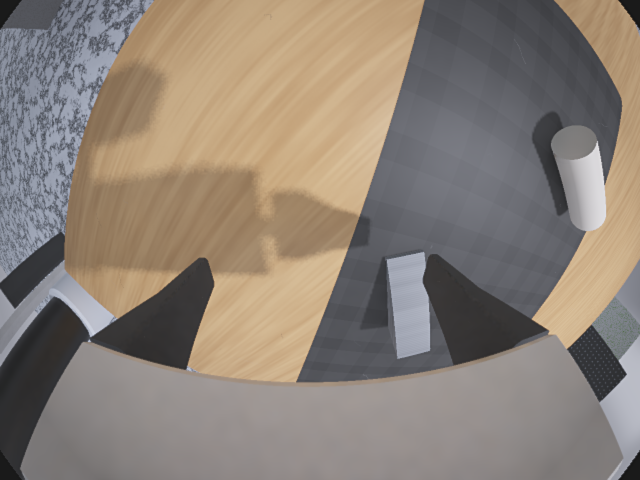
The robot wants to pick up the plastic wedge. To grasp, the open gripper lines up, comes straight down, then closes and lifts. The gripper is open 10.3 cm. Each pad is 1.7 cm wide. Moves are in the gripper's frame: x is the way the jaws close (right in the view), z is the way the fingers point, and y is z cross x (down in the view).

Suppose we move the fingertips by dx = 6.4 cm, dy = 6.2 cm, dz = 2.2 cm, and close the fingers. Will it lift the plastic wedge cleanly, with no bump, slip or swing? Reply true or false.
true

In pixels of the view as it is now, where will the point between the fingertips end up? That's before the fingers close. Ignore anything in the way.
(408, 319)

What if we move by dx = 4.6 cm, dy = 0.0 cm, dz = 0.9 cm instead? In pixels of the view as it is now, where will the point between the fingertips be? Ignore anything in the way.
(409, 258)
